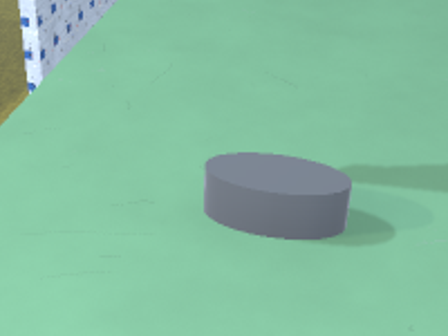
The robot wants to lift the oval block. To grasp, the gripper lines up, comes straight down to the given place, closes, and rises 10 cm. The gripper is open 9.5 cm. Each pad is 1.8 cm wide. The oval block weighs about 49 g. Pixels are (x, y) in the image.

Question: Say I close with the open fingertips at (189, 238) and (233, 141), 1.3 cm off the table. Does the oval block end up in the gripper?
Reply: Yes.
